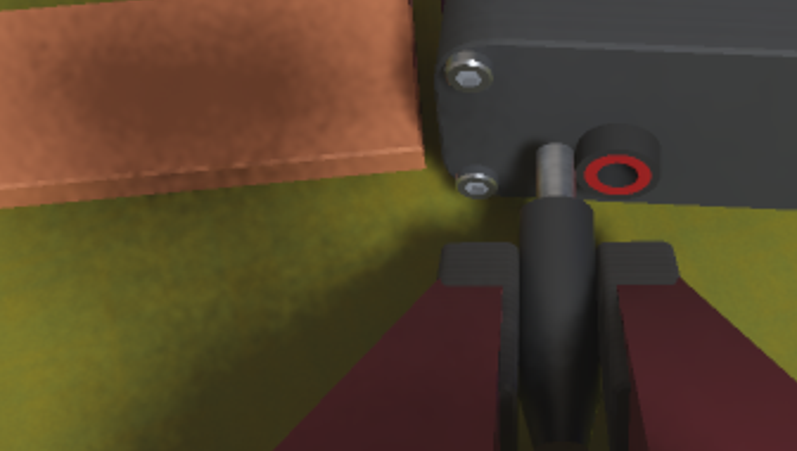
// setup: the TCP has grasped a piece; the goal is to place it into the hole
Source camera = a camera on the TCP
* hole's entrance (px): (617, 175)
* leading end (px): (555, 149)
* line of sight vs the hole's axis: 53.5°
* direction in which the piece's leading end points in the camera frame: [0.00, -0.87, 0.49]
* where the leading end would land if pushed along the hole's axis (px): (555, 142)
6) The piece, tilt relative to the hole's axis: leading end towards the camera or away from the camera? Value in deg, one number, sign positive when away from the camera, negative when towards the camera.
-4.5
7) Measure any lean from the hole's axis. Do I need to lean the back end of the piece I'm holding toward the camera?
Yes.
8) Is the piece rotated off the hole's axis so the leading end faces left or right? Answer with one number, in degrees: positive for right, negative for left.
-3.6
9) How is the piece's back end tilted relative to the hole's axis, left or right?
right
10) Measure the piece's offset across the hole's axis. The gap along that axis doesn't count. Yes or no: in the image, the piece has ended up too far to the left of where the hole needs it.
Yes
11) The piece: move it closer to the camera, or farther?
Farther
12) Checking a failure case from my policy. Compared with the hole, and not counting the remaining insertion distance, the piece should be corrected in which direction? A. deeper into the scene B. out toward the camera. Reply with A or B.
A
